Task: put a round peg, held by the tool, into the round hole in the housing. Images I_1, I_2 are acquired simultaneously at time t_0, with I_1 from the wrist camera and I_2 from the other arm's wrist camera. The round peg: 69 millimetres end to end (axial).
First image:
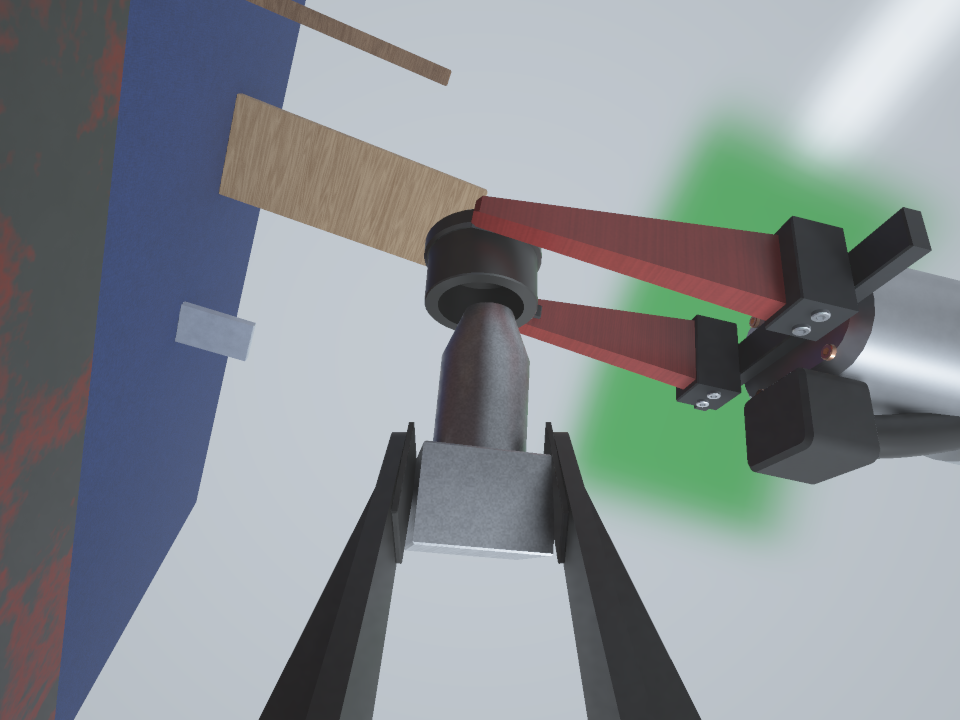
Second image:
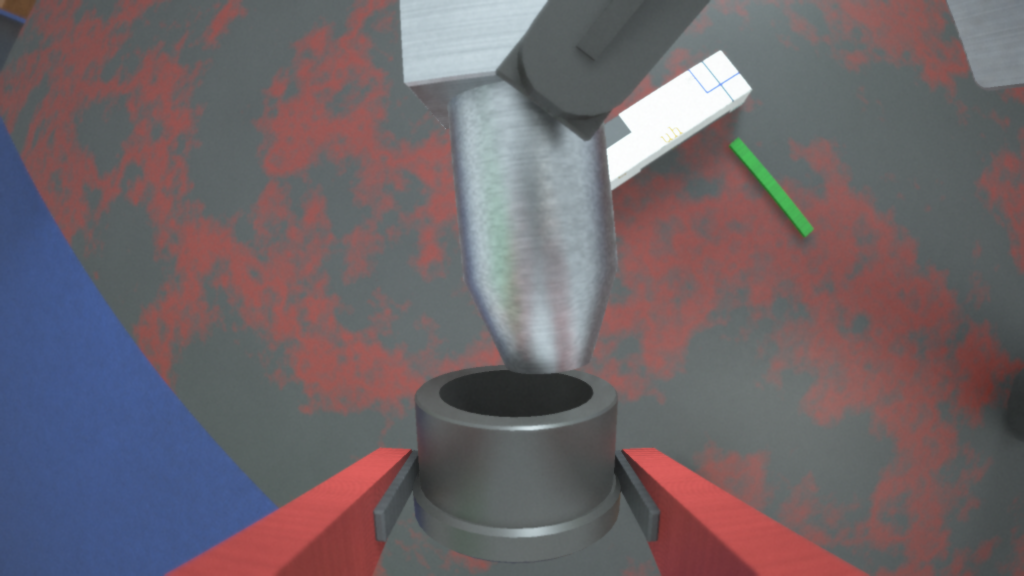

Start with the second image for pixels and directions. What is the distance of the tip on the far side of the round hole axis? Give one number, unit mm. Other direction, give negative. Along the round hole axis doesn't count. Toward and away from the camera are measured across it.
-1.7
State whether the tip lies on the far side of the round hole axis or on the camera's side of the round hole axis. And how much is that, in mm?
1.7 mm to the camera's side
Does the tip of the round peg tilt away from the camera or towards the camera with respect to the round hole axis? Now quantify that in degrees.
1.1 degrees towards
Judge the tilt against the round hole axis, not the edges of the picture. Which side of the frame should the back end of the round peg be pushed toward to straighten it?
Right
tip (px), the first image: (489, 313)
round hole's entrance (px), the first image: (480, 307)
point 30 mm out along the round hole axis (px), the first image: (477, 394)
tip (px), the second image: (548, 362)
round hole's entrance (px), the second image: (516, 390)
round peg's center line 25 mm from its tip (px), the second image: (535, 216)
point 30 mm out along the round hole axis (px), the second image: (515, 218)
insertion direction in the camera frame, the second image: [0.00, 0.99, 0.13]
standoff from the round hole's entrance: 5.6 mm
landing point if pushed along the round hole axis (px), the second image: (548, 393)
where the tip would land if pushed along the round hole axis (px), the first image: (489, 298)
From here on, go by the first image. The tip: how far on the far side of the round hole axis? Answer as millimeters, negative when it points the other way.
-5.3
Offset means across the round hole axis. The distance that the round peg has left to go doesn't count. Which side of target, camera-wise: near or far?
Near.
